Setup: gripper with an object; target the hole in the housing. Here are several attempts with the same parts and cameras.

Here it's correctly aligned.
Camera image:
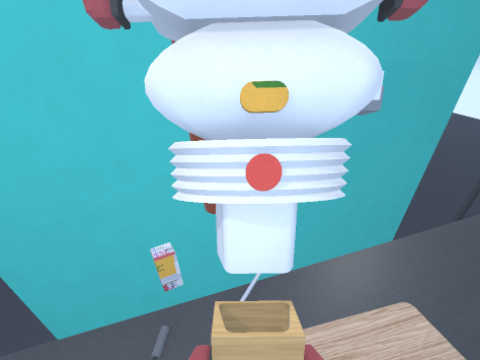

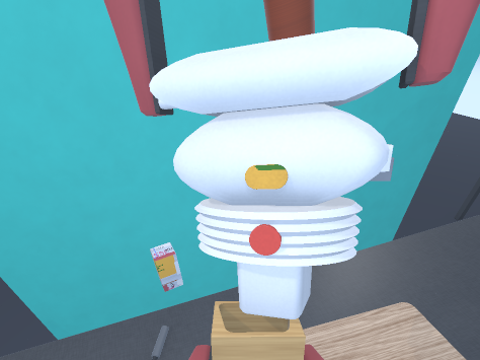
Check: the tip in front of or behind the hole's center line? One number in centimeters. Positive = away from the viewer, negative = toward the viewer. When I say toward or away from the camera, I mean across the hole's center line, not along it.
0.41
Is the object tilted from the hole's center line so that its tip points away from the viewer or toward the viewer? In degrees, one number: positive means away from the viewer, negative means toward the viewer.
3
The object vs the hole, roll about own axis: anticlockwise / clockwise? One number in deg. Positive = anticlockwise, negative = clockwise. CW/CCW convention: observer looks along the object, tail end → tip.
-16
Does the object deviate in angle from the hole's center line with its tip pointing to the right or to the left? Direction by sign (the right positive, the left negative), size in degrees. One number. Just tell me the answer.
2

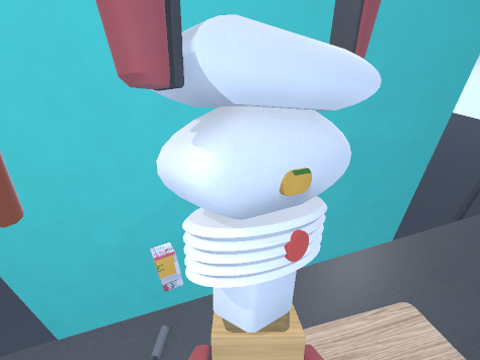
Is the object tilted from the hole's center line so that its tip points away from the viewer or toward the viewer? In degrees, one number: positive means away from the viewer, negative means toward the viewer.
5
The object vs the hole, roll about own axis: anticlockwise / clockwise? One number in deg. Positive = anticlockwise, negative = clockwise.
39
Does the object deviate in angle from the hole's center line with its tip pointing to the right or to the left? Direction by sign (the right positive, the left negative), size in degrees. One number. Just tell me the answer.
-2

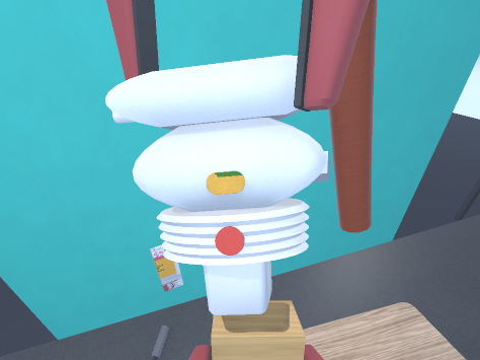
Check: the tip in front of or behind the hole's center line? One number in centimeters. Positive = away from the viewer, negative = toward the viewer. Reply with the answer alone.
0.72
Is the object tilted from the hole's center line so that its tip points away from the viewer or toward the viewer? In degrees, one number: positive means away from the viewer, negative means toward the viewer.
1
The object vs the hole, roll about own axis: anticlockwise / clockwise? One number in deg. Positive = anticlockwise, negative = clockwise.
-4
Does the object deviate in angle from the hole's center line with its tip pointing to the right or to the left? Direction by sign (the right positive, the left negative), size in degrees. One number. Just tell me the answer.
4

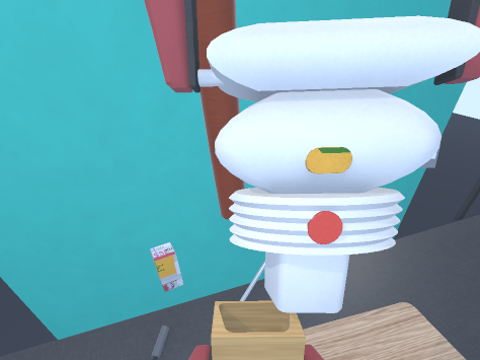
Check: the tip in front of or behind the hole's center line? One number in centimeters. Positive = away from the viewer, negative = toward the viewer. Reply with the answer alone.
0.36
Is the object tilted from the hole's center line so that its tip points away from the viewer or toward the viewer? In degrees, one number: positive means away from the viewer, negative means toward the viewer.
0
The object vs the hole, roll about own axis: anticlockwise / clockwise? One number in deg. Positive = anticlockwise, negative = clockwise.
-2
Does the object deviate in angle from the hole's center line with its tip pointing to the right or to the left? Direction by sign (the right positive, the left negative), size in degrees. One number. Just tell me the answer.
0

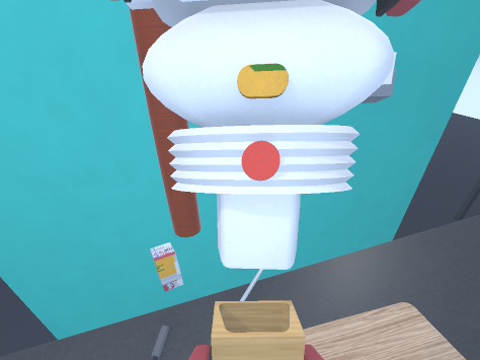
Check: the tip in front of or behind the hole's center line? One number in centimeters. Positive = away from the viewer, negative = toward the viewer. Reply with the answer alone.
-0.25
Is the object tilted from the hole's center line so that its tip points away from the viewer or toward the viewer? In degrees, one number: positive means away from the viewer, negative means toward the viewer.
-1
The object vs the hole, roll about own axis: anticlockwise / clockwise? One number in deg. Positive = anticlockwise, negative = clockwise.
-5
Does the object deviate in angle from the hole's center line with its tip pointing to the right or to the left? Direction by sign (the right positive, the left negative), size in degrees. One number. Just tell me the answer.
0
